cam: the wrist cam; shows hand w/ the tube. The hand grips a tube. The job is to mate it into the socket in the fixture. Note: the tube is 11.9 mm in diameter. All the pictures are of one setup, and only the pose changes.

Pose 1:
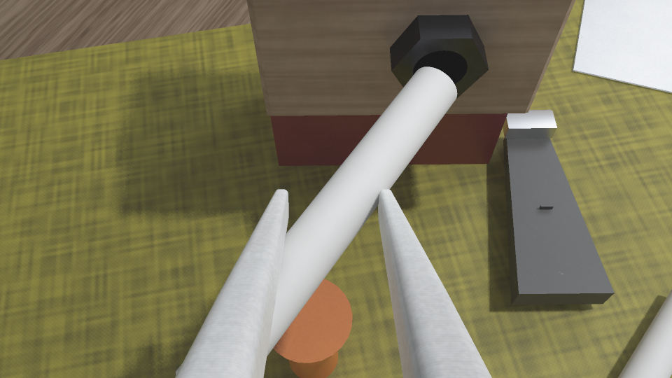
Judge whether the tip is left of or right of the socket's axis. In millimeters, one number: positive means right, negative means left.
-1.6
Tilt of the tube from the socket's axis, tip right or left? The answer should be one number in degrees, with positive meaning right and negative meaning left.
+34

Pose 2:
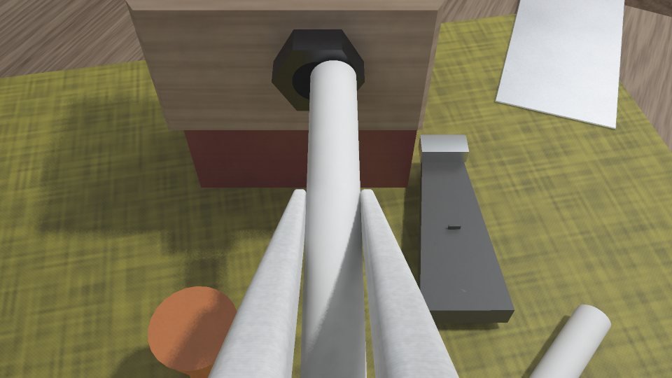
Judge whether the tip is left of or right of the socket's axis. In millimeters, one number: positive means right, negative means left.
+4.0
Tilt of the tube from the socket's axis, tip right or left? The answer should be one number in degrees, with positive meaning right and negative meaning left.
0

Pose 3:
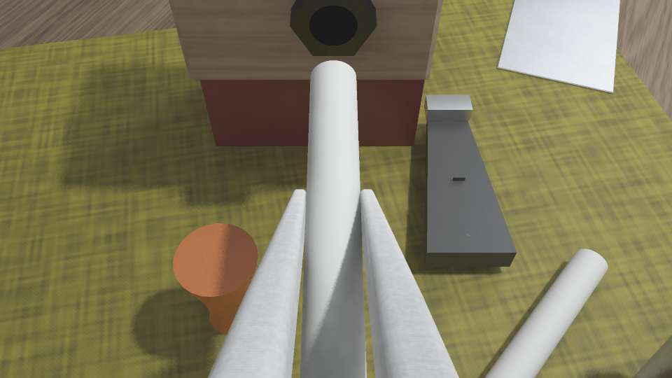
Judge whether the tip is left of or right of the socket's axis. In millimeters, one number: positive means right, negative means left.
0.0
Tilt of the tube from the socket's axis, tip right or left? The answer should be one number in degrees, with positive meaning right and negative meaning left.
0

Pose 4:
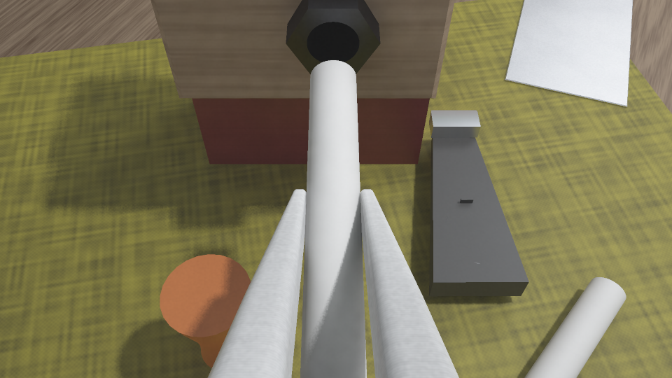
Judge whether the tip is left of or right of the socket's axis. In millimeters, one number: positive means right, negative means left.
0.0
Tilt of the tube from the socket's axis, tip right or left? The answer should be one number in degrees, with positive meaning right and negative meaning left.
0

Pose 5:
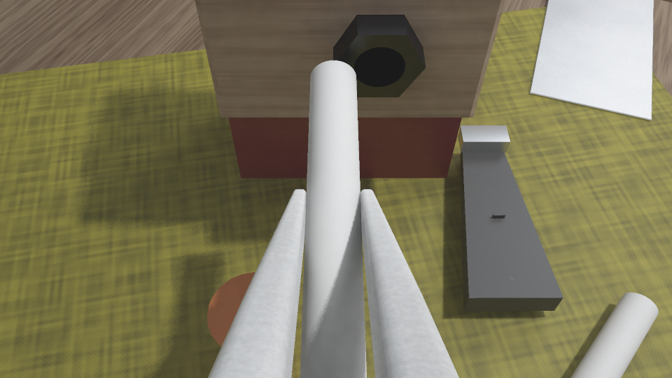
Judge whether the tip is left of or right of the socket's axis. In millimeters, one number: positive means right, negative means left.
-12.1
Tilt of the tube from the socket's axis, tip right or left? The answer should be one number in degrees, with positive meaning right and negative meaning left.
0

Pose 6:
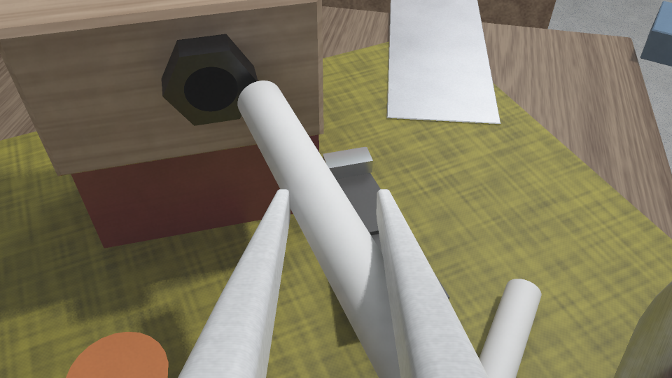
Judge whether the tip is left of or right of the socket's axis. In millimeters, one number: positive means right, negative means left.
+11.5
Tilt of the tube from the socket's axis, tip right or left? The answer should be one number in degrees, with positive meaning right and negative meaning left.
-10

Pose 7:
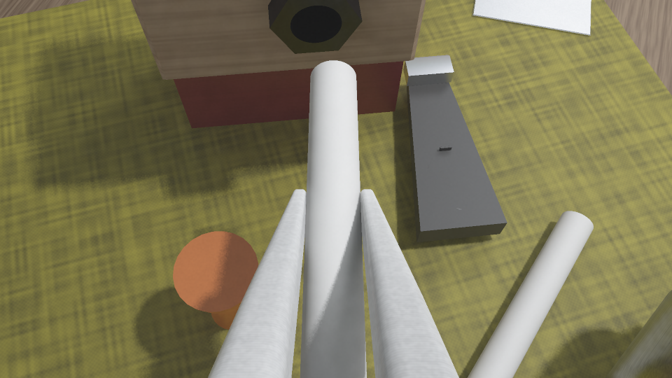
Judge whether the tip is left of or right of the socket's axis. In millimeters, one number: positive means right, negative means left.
+2.7
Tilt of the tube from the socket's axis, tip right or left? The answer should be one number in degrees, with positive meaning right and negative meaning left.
+5

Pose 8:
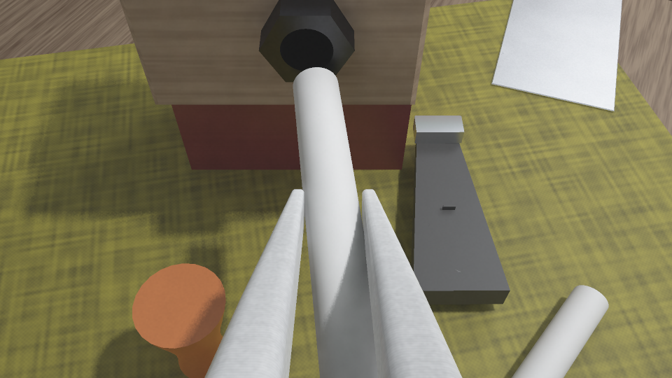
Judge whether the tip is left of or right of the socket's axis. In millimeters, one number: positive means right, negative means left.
+2.6
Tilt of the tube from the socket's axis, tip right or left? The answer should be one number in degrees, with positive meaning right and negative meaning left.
-6
